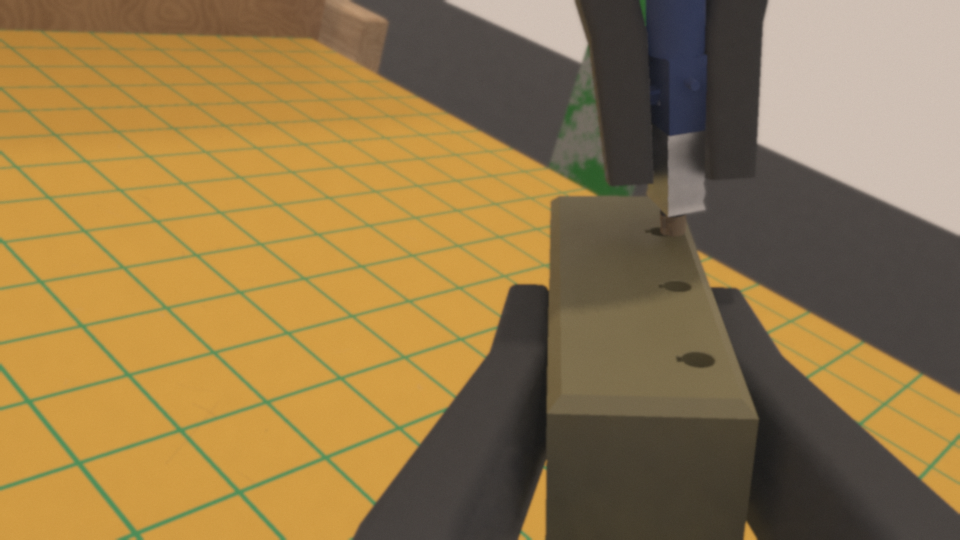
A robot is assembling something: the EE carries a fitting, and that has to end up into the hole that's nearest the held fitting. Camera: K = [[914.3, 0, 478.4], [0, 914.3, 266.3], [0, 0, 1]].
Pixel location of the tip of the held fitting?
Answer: [674, 232]

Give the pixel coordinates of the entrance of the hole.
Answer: [661, 231]

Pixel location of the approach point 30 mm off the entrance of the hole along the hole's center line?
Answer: [671, 75]

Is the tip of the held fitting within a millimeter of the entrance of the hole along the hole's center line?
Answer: yes

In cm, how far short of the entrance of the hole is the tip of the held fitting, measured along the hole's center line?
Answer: 0.04 cm

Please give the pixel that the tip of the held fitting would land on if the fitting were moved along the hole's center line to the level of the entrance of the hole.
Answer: [674, 234]

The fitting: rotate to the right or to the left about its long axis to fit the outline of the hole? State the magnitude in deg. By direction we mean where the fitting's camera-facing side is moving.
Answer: left, 16 deg

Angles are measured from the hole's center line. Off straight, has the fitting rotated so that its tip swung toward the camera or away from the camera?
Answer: Away from the camera

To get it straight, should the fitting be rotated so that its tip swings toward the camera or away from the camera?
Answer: Toward the camera

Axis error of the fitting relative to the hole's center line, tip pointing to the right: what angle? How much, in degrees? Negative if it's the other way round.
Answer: 4

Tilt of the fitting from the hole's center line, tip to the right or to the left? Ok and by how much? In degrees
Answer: right, 4 deg
